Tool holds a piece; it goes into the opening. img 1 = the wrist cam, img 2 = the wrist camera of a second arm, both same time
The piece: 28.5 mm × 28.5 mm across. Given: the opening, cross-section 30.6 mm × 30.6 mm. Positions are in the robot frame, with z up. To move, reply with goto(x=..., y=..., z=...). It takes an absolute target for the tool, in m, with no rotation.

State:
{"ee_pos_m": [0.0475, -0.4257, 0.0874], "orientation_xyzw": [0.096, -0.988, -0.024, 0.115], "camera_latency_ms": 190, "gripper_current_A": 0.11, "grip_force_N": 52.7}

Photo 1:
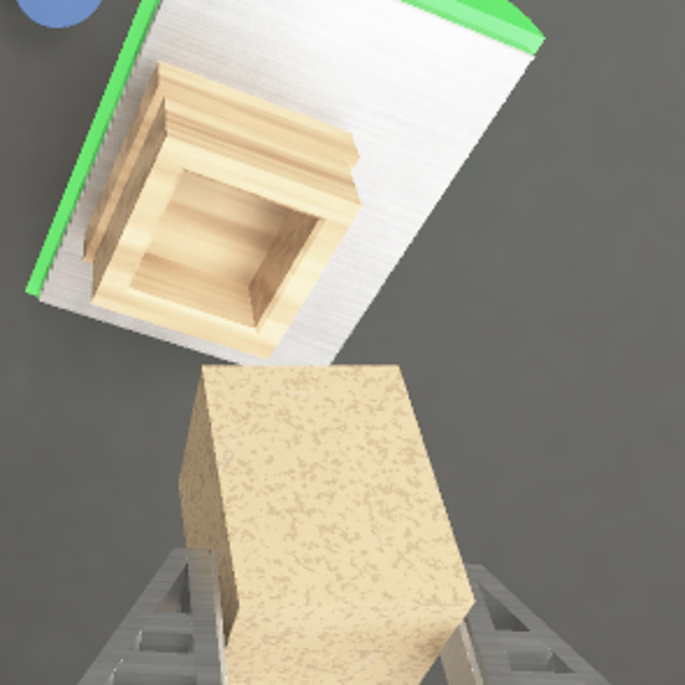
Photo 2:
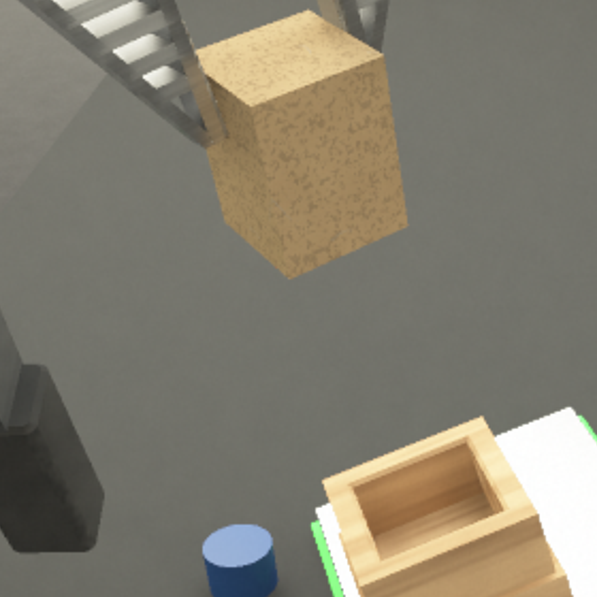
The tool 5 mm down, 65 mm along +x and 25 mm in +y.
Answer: goto(x=0.1125, y=-0.4007, z=0.0824)
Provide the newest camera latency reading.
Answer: 190 ms
